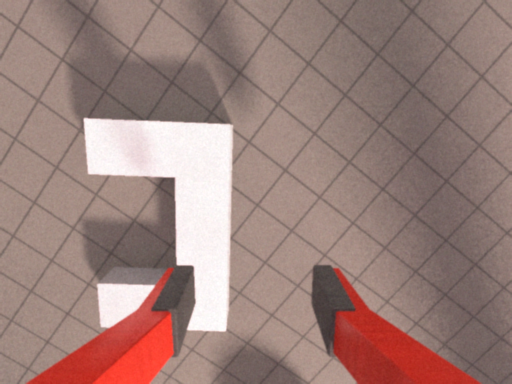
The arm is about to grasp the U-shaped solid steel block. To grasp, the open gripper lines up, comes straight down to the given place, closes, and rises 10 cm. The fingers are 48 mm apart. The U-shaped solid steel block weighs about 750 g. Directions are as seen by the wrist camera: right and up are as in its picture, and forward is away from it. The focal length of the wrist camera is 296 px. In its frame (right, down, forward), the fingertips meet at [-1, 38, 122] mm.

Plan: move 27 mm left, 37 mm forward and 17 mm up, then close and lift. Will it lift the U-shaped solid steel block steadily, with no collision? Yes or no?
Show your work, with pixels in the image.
Open fingertips: [158, 232] and [248, 232]
Their height above the table: 10 mm
Way in: clear.
The fingers overlap it by 9 mm from their tips.
Width at the pads: 26 mm
Once gripped, the pads press on it head-on.
Weight: about 750 g
Center of mass: [177, 227], 15 mm horizontally from the middle of where it's gripped
The pads can hold that.
Answer: Yes
